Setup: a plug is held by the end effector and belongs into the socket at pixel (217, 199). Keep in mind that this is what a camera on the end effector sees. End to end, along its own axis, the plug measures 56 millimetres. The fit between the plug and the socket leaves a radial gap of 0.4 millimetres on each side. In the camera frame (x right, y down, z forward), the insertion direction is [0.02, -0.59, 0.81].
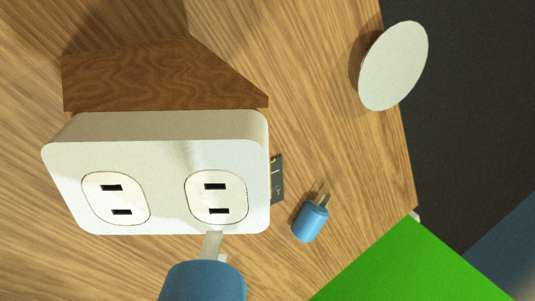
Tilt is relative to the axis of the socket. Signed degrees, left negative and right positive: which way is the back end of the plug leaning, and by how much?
-3°

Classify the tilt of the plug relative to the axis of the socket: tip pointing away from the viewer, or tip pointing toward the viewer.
away

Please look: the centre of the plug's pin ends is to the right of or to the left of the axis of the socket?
right

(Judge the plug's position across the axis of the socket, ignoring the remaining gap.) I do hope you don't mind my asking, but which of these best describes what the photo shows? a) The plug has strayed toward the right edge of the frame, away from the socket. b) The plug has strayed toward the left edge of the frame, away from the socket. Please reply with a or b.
a

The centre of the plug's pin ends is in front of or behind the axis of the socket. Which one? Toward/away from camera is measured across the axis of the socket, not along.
behind
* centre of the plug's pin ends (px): (217, 243)
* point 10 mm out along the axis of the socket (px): (213, 219)
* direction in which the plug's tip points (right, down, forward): [0.06, -0.52, 0.85]
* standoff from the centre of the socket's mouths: 6.5 mm
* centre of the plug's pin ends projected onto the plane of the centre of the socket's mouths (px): (219, 230)
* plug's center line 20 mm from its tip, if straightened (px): (209, 291)
